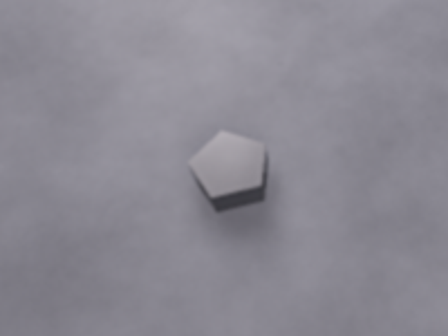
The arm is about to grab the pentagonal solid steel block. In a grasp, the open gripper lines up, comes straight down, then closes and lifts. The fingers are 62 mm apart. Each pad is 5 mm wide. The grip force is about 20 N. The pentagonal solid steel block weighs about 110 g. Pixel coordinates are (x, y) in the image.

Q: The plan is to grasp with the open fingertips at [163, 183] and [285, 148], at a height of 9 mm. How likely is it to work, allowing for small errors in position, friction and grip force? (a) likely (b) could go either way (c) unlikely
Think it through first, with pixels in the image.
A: Way in: clear.
The fingers overlap it by 6 mm from their tips.
Width at the pads: 38 mm
Once gripped, the pads press on it about 10° from head-on.
Weight: about 110 g
Center of mass: [231, 171], 4 mm horizontally from the middle of where it's gripped
The pads can hold that.
Answer: a
